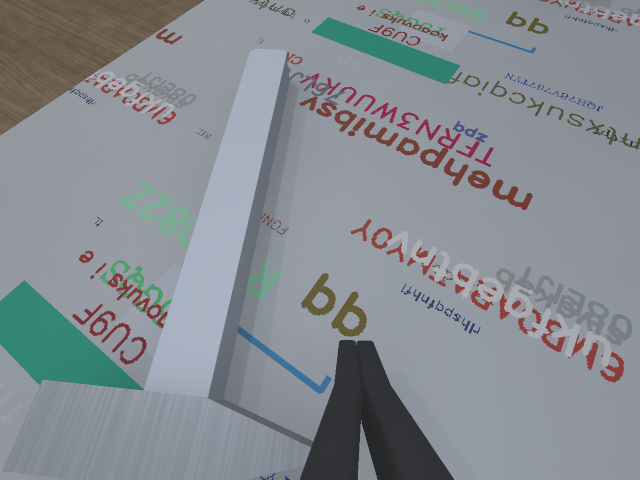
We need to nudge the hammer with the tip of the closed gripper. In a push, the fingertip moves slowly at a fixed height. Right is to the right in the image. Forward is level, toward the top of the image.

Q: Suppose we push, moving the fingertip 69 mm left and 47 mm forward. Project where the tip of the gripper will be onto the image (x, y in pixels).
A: [195, 249]

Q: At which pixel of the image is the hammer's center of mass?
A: [174, 395]

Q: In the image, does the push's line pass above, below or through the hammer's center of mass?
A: Above it

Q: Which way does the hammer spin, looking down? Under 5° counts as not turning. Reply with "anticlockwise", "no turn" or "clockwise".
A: anticlockwise

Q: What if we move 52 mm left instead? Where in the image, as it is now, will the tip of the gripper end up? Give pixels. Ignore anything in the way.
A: [219, 359]
